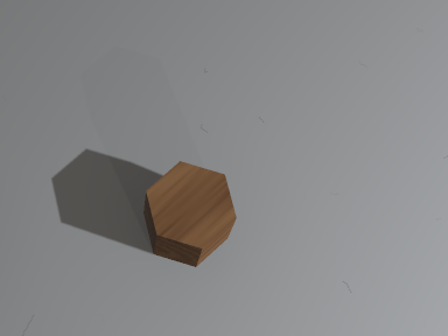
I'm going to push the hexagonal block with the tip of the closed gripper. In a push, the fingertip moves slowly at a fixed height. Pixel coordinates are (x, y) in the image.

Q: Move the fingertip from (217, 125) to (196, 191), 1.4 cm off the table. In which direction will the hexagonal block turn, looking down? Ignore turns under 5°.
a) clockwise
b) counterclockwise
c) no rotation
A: c
